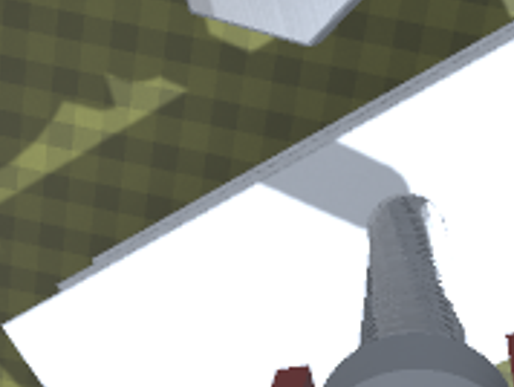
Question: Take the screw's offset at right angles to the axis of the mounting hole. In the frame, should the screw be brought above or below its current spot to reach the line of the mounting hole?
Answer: Below
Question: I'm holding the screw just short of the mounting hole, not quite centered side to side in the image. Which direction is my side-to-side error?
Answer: Rightward.
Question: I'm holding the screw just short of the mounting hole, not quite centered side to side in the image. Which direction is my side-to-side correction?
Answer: Leftward.
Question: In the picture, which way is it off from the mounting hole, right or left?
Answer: right
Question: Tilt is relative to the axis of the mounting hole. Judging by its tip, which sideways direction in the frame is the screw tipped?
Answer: Left
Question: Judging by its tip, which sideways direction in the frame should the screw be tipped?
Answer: Right
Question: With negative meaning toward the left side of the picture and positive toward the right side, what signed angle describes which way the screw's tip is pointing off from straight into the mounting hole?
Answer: -3°
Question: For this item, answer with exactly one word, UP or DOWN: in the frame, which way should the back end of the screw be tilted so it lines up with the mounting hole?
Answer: UP
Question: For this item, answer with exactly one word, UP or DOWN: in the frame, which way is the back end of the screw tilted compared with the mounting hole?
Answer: DOWN
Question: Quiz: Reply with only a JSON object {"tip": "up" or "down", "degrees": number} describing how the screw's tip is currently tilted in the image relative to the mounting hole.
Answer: {"tip": "up", "degrees": 2}
